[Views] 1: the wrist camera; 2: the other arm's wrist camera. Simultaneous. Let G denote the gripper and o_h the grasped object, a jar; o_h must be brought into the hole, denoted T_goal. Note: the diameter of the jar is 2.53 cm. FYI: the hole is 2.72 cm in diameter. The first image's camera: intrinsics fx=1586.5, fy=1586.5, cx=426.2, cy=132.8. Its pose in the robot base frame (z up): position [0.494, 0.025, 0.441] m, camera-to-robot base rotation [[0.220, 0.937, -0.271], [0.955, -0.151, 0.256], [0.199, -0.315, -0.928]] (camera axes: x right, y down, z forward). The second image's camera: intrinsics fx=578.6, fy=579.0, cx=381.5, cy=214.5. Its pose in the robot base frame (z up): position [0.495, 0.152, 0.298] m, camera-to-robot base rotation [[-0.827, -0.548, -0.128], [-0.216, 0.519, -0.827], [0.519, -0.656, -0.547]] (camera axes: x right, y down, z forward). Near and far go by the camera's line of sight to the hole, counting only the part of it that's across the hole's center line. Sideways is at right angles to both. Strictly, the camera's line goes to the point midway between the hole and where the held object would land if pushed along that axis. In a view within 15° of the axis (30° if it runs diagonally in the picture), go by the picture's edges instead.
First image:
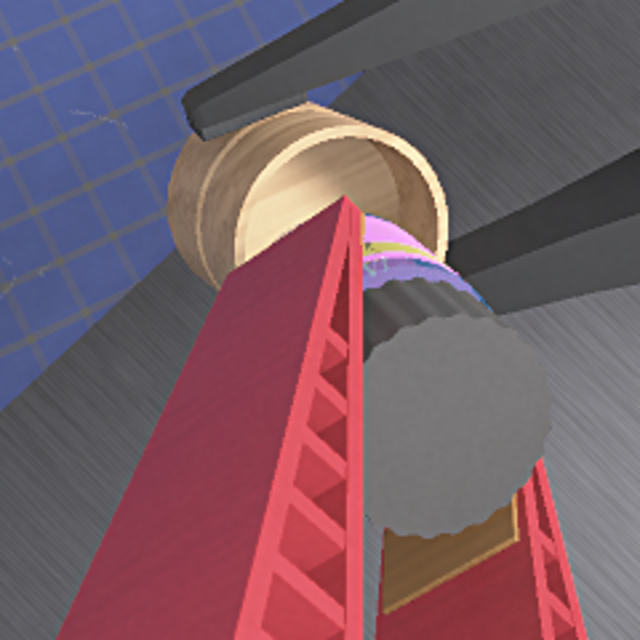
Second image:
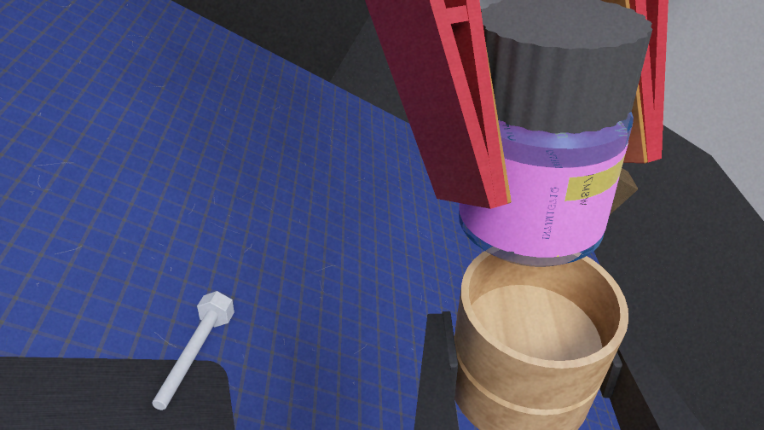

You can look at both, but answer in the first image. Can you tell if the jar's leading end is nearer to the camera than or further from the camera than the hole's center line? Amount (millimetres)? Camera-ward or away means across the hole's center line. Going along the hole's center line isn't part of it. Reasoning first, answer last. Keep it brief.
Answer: The first image: leading end at [332, 306], hole at [344, 240]
The second image: leading end at [528, 228], hole at [543, 297]
Let g be the gap along the axis, d the offset away from the first image's camera, and s the offset downward in the first image
s ≈ 7.9 mm
In the first image it looks 2.7 mm out along the axis: 0.46 g + 0.89 d - 0.04 s = 2.7
In the second image it looks 11.2 mm out along the axis: 0.67 g - 0.64 d + 0.38 s = 11.2
Solving: g = 10.4 mm, d = -2.0 mm
So: 2.0 mm nearer
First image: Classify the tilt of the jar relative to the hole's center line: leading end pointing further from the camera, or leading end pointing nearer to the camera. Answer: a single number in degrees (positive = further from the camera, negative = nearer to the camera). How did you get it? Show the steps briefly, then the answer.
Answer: If it were straight, the jar would be seen about 28° from end-on
It's seen about 26° from end-on
Its back end leans 28 - 26 = 2° nearer to the camera, so its leading end points further from the camera
So: 2
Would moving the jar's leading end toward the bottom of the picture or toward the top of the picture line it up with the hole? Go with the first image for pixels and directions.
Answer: up
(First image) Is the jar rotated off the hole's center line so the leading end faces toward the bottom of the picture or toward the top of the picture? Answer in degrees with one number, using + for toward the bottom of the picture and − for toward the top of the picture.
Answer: -6
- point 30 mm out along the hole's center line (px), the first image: [451, 299]
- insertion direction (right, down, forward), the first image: [-0.44, -0.16, 0.88]
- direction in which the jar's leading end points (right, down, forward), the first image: [-0.35, -0.22, 0.91]
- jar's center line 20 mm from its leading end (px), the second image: [544, 129]
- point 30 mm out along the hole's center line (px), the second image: [580, 167]
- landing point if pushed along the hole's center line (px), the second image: [519, 267]
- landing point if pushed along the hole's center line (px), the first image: [300, 285]
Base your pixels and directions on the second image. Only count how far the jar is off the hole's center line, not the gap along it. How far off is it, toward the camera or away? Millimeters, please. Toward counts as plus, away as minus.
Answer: -5.9 mm
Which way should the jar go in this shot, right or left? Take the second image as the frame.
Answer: It should go right.
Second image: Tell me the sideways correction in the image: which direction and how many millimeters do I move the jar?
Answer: Right, 5.6 mm
